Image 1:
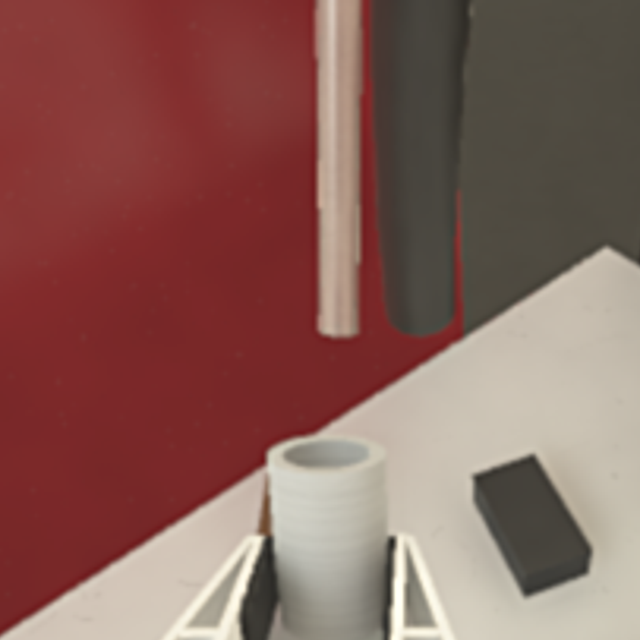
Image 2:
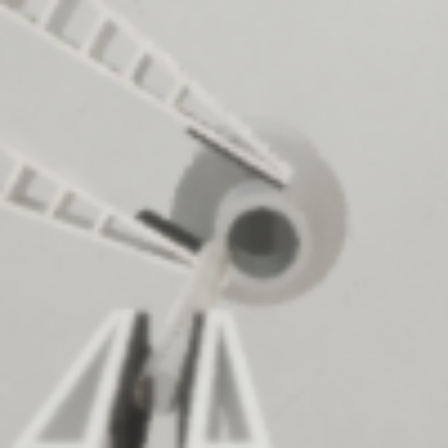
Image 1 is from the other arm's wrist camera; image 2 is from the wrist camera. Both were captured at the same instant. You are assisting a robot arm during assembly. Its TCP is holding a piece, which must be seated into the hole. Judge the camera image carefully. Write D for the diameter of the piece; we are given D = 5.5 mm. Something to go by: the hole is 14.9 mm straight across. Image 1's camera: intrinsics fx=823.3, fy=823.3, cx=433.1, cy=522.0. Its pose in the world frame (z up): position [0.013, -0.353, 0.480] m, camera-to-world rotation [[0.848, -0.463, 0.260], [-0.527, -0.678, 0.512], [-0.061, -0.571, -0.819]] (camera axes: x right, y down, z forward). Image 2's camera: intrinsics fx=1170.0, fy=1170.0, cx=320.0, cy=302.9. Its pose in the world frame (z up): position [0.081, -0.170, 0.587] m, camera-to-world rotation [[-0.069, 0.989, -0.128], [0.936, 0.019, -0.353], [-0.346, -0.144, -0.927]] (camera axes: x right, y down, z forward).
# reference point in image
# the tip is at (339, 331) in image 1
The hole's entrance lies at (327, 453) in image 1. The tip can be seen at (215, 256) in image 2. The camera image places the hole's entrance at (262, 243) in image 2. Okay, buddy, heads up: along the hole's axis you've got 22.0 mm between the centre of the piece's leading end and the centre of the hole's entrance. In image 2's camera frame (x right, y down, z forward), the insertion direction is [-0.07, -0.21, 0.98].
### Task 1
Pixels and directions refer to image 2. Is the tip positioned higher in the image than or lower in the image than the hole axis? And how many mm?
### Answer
higher, 1.2 mm
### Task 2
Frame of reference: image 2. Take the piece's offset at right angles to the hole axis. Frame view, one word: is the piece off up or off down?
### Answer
up
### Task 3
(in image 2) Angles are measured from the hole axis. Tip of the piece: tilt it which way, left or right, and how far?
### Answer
3° to the left
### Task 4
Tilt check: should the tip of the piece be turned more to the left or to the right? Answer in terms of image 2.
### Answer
left
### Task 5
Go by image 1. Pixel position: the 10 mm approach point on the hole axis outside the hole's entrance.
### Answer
(324, 395)
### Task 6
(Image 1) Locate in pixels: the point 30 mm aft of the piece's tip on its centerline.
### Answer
(339, 104)
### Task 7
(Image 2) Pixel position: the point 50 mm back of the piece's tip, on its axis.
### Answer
(188, 321)
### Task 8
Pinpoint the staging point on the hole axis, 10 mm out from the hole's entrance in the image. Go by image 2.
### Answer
(263, 251)
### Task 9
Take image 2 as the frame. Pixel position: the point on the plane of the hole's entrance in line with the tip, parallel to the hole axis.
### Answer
(217, 238)
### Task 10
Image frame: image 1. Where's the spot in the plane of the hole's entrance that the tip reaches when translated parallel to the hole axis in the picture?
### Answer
(344, 470)
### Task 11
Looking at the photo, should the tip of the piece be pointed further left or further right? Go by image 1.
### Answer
It should be pointed further right.
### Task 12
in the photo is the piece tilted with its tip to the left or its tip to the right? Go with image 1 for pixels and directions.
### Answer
left
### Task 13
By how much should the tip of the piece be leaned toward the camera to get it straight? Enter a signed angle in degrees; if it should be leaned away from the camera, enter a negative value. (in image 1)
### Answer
2°
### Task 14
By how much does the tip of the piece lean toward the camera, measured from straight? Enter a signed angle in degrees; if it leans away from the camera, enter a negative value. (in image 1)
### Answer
-2°
